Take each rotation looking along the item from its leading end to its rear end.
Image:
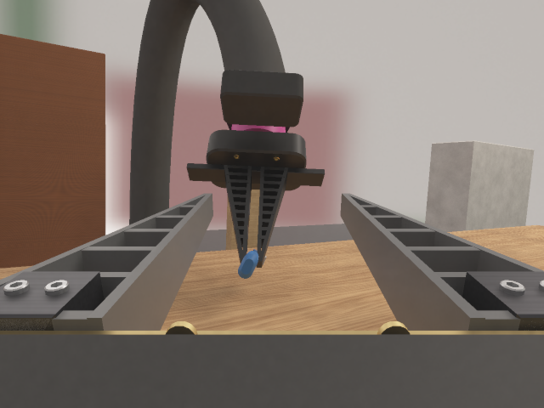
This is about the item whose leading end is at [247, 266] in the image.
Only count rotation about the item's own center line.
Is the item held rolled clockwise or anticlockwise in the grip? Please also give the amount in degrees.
Clockwise, 24°
